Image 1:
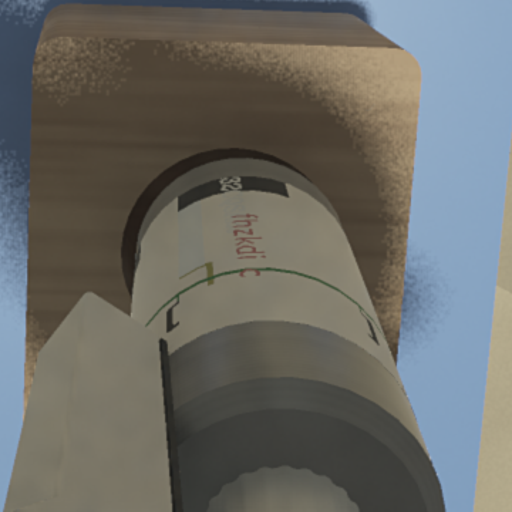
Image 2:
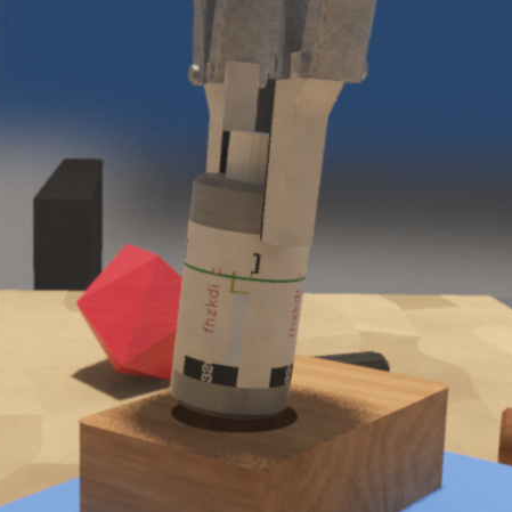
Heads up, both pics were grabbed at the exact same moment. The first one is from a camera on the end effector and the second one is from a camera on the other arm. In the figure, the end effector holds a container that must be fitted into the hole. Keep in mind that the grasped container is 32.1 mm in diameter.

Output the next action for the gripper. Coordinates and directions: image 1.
Tilt the container's rear end 5° to the right, pivoting on its leading end. Shift the container 1.6 mm to the left and 1.1 mm away from the viewer. Then guide it straight in.
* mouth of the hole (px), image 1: [229, 253]
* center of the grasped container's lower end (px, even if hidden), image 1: [240, 251]
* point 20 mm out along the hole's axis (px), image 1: [248, 311]
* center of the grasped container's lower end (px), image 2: [227, 403]
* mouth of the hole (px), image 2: [234, 413]
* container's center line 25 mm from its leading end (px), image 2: [239, 313]
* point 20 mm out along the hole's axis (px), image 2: [236, 341]
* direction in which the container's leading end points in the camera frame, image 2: [-0.12, 0.97, 0.19]
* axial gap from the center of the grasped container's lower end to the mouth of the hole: 2.9 mm
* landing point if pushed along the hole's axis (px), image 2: [227, 413]
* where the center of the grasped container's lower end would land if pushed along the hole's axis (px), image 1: [237, 243]
